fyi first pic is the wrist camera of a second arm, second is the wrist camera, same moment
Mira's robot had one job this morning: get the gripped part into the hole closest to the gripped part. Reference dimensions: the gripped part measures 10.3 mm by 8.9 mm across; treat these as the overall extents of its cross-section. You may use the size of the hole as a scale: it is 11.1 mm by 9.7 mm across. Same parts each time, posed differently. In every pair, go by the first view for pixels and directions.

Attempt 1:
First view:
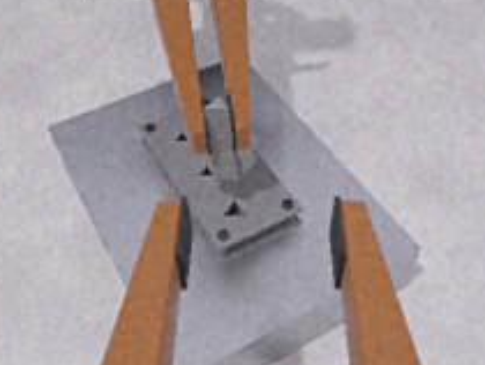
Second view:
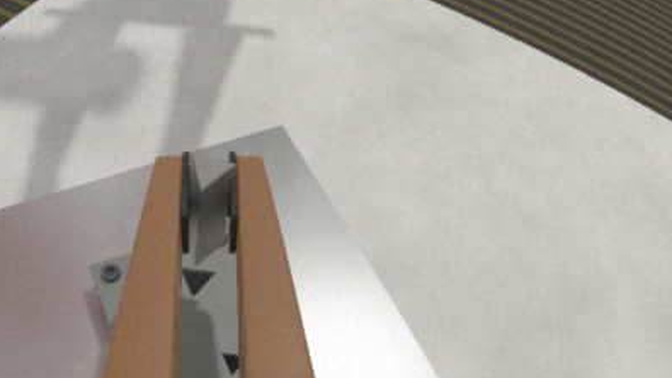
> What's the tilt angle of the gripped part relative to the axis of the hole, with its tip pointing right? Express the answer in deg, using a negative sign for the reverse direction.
+3
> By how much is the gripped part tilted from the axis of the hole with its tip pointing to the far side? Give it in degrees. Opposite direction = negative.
-6
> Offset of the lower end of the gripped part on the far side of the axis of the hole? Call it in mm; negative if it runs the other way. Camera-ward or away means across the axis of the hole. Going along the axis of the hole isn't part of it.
+3
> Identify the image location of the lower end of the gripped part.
[227, 175]
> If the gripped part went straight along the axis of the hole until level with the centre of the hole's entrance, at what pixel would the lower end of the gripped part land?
[230, 205]
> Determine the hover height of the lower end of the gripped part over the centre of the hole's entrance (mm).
22

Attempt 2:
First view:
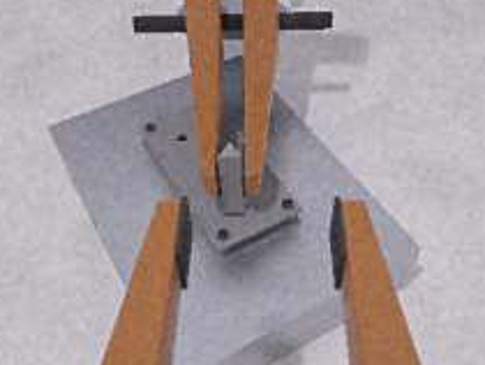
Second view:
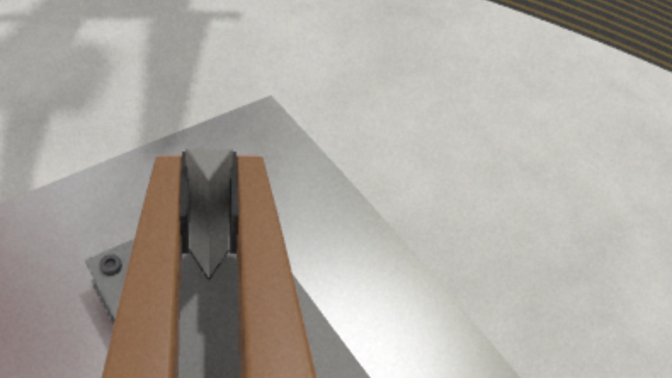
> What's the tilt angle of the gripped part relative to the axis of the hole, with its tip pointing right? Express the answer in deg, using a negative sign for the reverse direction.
0
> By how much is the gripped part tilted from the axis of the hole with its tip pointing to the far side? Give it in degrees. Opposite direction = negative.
0
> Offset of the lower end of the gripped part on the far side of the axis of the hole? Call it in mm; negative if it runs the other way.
0
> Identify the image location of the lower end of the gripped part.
[233, 209]
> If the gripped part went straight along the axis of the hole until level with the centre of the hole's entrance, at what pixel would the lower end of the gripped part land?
[233, 210]
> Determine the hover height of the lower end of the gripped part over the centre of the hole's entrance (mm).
1

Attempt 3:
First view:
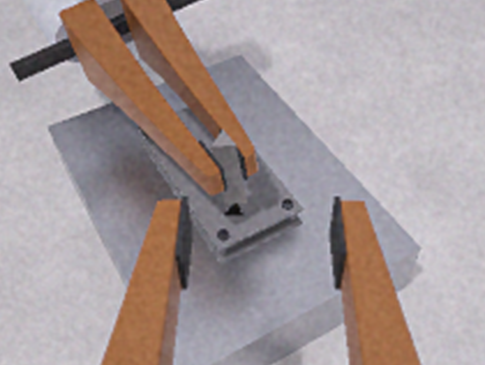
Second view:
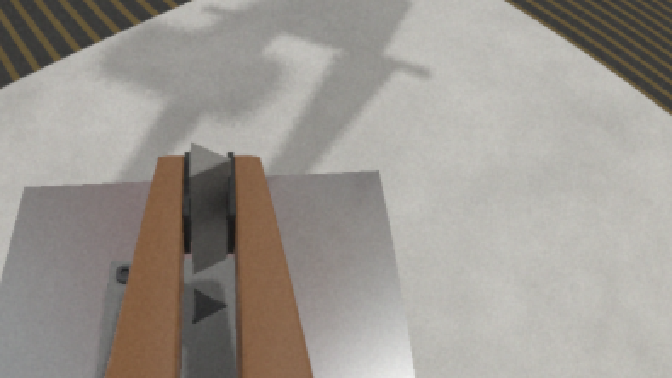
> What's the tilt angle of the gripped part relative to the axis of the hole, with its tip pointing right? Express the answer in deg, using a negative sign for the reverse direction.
+5
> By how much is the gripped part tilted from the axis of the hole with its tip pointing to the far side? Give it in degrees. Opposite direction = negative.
+2
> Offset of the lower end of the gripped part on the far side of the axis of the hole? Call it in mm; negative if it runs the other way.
-6
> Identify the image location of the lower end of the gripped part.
[236, 198]
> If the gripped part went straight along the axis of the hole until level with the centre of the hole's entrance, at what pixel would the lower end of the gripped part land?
[237, 219]
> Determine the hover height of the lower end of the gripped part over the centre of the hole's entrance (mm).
15

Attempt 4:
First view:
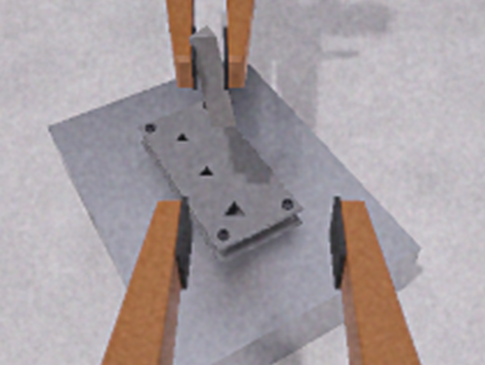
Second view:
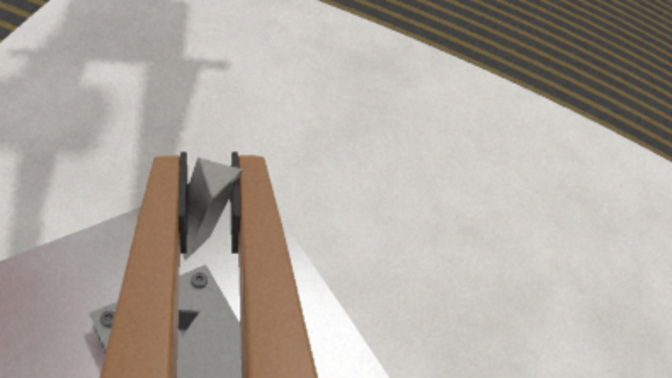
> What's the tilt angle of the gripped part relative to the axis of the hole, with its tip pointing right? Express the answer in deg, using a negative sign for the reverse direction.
+7
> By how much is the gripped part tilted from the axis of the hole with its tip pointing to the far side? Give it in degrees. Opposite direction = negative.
-9
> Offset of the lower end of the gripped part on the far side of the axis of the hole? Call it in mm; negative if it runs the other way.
+2
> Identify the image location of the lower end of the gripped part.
[225, 122]
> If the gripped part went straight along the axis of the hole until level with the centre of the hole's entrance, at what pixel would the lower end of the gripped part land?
[232, 207]
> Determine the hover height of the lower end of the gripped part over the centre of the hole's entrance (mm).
55

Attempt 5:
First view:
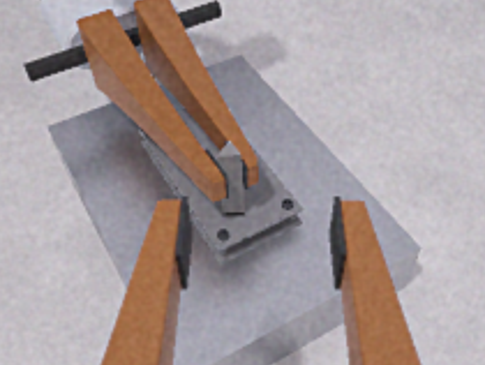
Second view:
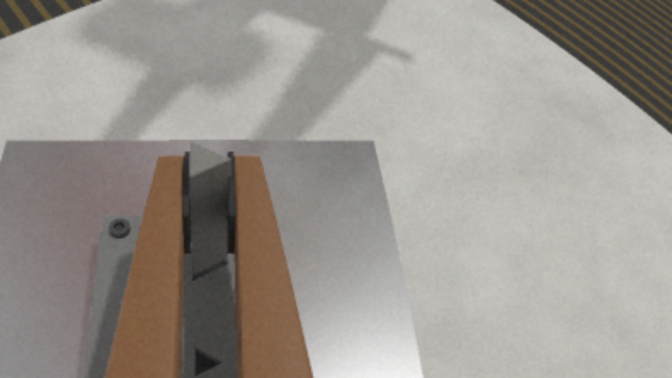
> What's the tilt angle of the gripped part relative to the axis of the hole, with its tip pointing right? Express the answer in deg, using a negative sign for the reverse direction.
0
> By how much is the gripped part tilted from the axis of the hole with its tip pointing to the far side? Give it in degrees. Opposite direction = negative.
0
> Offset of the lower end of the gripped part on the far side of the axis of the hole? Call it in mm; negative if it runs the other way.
0
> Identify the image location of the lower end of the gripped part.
[233, 207]
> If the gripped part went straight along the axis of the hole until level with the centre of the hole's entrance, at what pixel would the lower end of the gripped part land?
[234, 210]
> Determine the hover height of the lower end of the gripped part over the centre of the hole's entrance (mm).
2

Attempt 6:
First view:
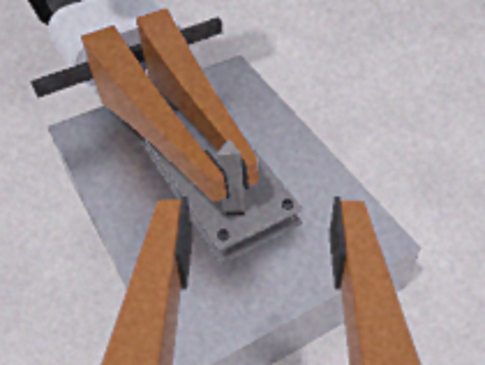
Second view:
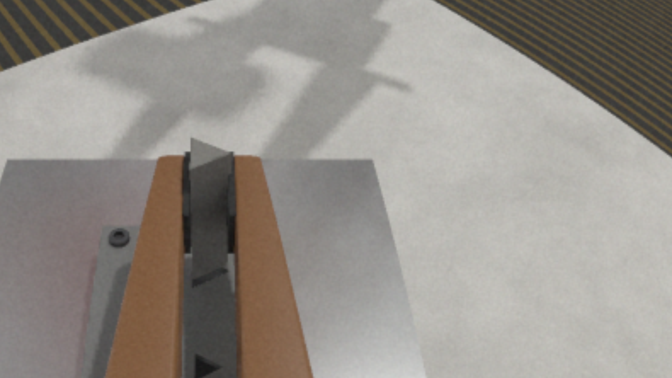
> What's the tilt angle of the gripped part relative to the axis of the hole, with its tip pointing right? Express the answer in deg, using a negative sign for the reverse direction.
0
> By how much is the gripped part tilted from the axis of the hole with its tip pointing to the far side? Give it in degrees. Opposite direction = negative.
0
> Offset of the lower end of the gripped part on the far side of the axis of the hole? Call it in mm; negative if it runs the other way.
0
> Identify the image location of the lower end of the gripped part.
[233, 206]
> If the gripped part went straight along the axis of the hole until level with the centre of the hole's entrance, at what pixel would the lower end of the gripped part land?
[234, 210]
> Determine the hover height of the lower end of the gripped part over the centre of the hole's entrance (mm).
3
